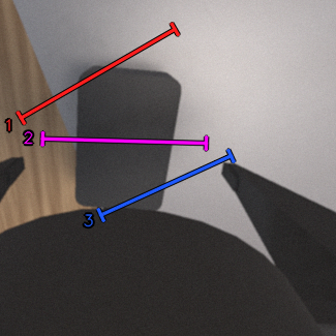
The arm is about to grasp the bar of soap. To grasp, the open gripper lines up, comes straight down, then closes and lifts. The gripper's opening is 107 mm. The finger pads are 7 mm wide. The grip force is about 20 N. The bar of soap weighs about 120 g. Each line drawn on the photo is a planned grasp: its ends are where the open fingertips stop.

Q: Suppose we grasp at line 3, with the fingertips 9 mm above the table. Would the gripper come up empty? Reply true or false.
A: true
